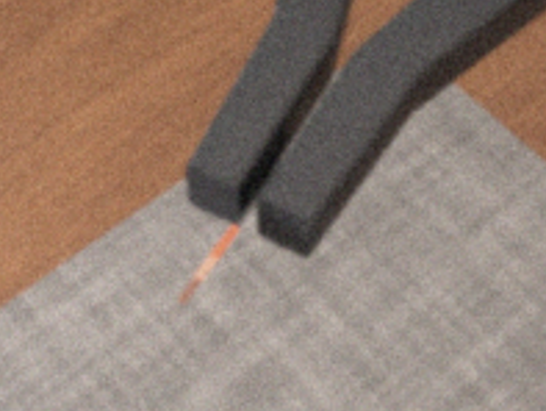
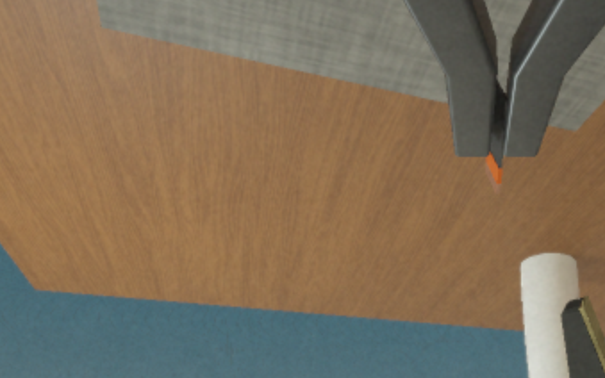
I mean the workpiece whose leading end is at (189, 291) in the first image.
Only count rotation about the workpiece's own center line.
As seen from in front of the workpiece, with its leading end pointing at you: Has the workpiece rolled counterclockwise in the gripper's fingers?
No
